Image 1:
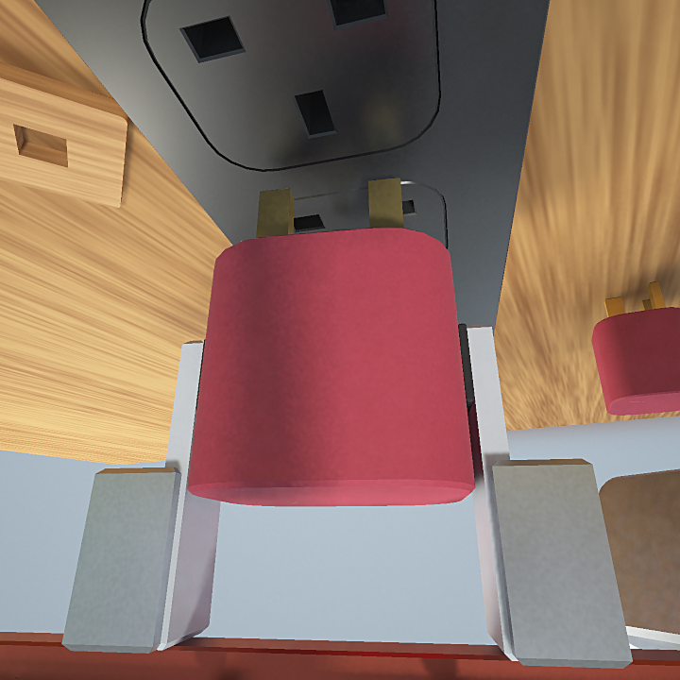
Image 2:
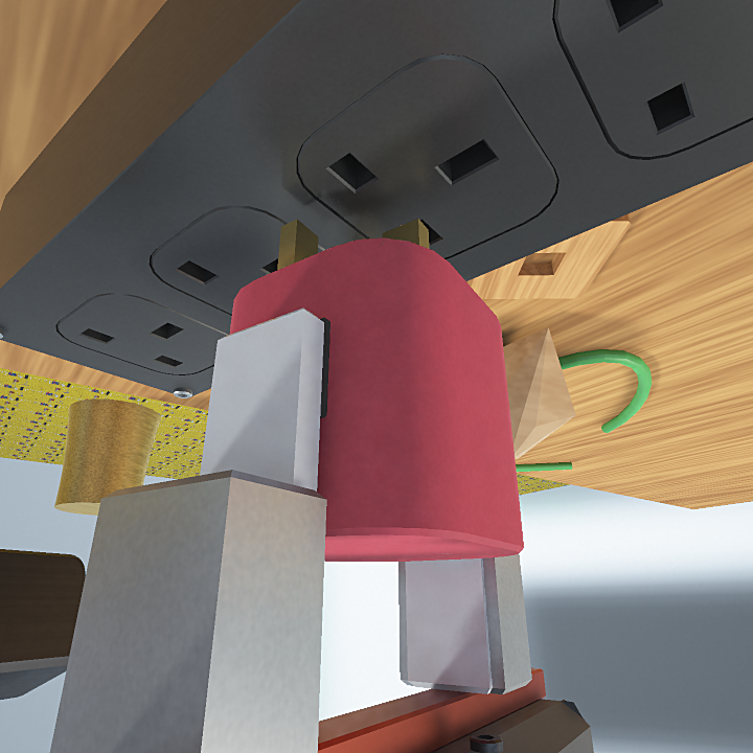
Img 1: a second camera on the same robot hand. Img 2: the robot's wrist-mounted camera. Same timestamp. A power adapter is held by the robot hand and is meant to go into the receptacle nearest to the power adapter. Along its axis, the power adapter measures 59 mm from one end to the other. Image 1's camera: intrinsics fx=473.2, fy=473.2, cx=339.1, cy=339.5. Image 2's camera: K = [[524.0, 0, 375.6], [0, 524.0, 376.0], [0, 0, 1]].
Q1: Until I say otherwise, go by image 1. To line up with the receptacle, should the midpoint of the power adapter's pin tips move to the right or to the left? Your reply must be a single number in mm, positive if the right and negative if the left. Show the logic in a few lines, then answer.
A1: Tip at [337, 218], receptacle at [359, 239]
Gap along the axis ≈ 4.3 mm
Pushed straight in, it lands at [337, 202]
Its miss has a component of 21.9 px to the left
Scale that way ≈ 4.18 px/mm
Offset = 21.9 / 4.18 = 5.2 mm
=> 5.2

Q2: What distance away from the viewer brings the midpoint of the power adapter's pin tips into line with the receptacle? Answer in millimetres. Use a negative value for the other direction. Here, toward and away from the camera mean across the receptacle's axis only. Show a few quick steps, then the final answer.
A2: Image 1: tip at [337, 218], receptacle at [359, 239]
Image 2: tip at [372, 242], receptacle at [430, 183]
Let g be the gap along the axis, d the offset away from image 1's camera, and s the offset to the right in image 1
s ≈ -5.2 mm
In image 1 it looks -4.6 mm out along the axis: 0.83 g + 0.55 d + 0.01 s = -4.6
In image 2 it looks -12.5 mm across the axis (right is positive): 0.95 d - 0.31 s = -12.5
Solving: g = 4.4 mm, d = -14.9 mm
=> 14.9

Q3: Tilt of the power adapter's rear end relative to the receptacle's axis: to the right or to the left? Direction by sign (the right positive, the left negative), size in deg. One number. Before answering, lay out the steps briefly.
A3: Tip at [337, 218]
50 mm back along its center line: [336, 446]
If it were straight, that would be at [338, 447]
The difference has a component of 1.3 px to the left
At about 5.52 px/mm, that's 1.3 / 5.52 = 0.2 mm
Its rear end leans asin(0.2 / 50) = 0° that way
=> 0

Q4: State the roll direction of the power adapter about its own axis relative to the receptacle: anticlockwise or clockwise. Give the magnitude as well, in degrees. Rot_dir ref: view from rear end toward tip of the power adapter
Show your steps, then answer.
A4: Across its tip, its midline runs from [274, 223] to [401, 212]
Matched to the receptacle, that would run from [276, 227] to [401, 208]
So it's rolled about 6° clockwise
=> Clockwise, 6°

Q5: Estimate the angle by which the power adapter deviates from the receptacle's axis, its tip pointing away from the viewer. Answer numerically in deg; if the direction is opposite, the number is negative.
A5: 1

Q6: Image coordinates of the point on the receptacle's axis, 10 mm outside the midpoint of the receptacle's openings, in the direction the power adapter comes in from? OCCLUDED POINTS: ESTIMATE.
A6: [360, 273]

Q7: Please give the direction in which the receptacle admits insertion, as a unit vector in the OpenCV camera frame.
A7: [-0.01, -0.93, 0.37]

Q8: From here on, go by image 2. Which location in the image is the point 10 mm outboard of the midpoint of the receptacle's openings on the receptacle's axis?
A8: [434, 227]

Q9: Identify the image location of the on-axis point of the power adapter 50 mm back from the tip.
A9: [371, 494]

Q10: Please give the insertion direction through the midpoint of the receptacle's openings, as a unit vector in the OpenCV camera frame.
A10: [-0.02, -0.91, 0.40]

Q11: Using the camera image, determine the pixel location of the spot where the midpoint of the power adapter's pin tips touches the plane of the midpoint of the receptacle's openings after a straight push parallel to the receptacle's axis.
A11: [372, 225]
